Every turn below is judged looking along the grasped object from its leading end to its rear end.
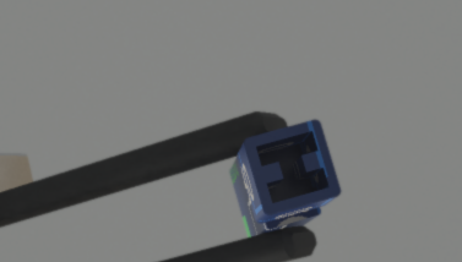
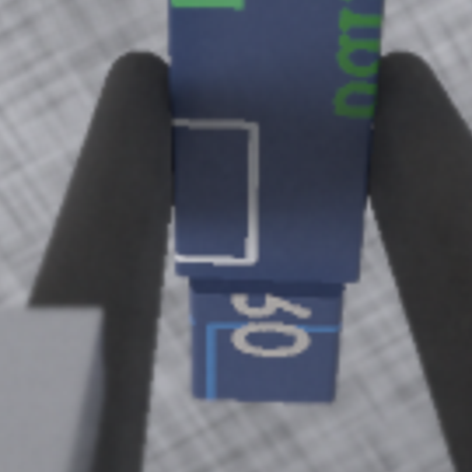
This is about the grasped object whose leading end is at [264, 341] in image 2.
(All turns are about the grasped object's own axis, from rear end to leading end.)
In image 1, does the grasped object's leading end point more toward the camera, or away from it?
toward
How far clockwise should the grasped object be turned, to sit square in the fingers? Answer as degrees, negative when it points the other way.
2
